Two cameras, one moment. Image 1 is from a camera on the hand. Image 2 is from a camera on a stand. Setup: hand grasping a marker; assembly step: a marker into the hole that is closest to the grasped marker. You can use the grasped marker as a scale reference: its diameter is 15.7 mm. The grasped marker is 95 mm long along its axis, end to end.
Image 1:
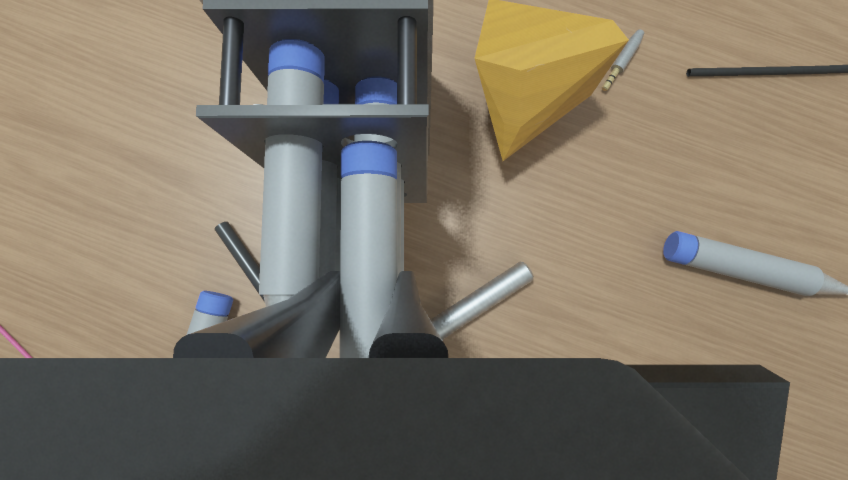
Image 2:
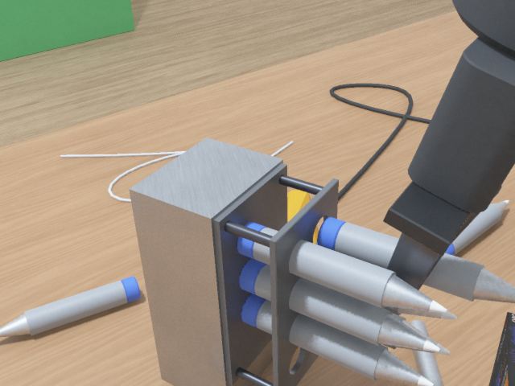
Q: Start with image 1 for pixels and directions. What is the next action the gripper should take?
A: It's lined up and straight, so push it straight in.
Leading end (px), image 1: (369, 148)
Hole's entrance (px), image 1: (369, 144)
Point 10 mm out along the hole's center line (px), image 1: (369, 178)
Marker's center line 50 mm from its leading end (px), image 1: (369, 325)
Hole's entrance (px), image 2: (321, 232)
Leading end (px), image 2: (324, 232)
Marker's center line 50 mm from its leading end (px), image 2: (428, 266)
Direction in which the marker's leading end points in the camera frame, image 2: [-0.84, -0.27, 0.47]
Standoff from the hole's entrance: 1.5 mm
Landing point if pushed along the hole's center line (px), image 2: (321, 231)
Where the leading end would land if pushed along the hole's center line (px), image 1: (369, 143)

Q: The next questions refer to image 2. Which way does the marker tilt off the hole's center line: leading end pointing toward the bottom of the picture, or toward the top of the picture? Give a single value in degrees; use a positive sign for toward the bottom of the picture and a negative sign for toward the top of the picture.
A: 0
